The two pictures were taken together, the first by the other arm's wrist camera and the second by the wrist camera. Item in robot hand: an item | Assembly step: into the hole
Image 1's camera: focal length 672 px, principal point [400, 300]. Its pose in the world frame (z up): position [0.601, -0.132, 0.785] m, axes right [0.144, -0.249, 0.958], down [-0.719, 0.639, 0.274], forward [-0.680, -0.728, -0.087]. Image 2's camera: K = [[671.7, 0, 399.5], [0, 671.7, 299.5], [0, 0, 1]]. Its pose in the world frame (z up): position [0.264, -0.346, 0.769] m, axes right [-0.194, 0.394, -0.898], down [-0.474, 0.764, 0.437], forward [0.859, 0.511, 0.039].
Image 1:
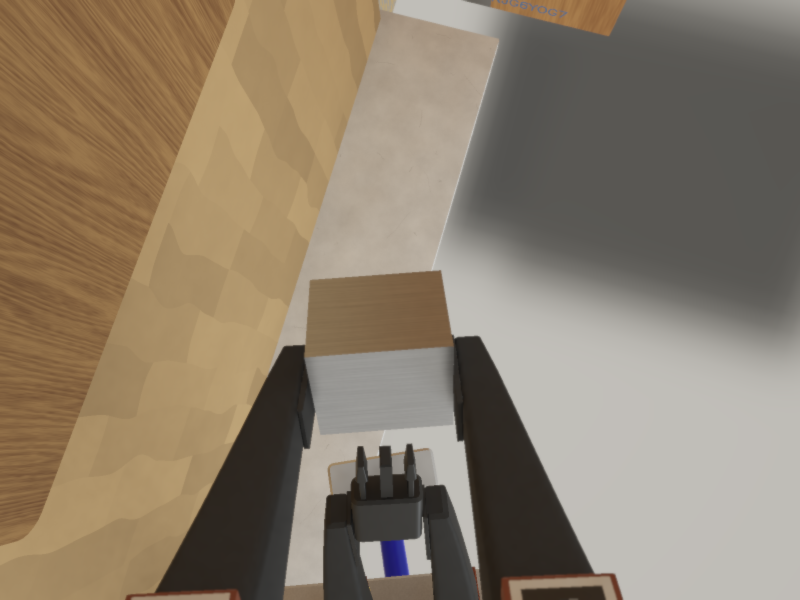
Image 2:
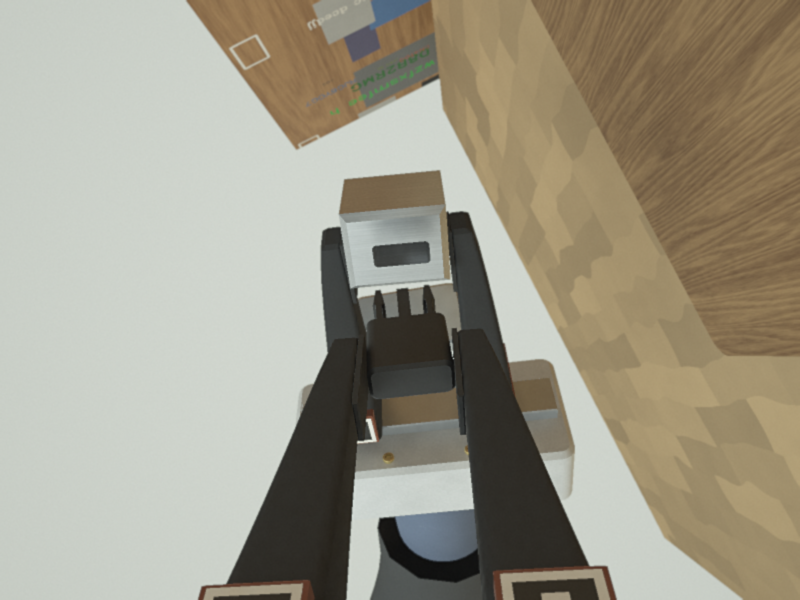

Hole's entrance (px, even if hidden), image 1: [379, 398]
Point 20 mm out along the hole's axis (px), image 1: [384, 443]

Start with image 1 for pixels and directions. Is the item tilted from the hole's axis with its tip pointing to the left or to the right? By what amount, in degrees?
Right, 2.4°

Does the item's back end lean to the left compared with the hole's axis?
Yes
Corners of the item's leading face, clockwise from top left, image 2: [374, 290], [429, 284], [431, 305], [377, 311]
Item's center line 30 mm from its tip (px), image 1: [387, 512]
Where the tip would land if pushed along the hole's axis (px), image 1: [380, 405]
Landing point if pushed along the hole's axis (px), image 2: [402, 261]

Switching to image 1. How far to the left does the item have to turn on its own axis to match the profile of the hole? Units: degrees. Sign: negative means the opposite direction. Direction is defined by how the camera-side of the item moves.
0.0

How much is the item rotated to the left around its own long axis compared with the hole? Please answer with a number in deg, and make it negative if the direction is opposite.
0.0
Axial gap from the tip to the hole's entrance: 22.0 mm
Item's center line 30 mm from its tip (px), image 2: [409, 359]
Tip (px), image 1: [385, 455]
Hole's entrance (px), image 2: [401, 254]
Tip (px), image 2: [403, 297]
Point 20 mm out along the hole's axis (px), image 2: [402, 286]

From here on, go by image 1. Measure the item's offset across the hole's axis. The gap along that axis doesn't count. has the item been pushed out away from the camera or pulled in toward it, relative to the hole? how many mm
pulled in toward the camera, 2.6 mm

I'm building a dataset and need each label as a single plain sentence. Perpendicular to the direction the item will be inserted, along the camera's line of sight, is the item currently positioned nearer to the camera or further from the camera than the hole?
It is positioned nearer to the camera.
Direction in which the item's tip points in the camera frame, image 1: [-0.01, -0.75, -0.66]
